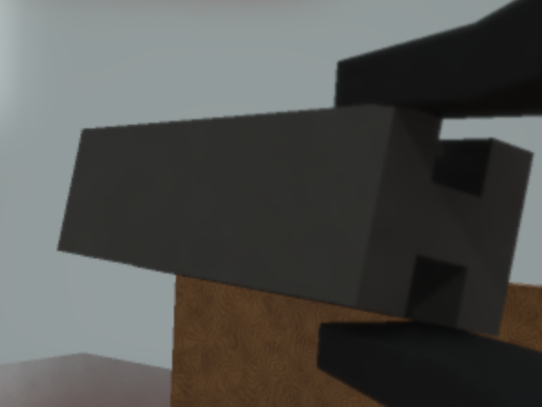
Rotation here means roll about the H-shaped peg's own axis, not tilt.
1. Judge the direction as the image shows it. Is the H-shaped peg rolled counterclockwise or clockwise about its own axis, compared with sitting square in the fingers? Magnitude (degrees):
10.8° clockwise
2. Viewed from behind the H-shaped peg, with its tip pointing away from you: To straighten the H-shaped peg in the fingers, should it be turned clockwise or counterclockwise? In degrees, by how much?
10.8° counterclockwise
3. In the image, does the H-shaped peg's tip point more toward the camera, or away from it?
Away
